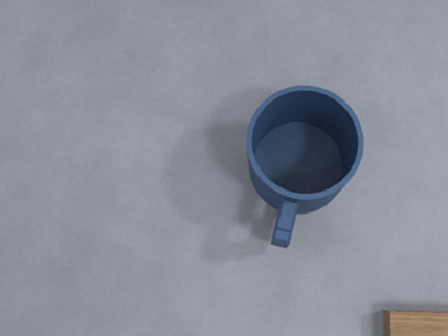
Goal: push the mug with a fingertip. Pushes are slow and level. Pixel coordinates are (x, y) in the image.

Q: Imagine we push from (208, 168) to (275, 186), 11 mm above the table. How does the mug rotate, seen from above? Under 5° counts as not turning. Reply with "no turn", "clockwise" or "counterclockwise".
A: counterclockwise
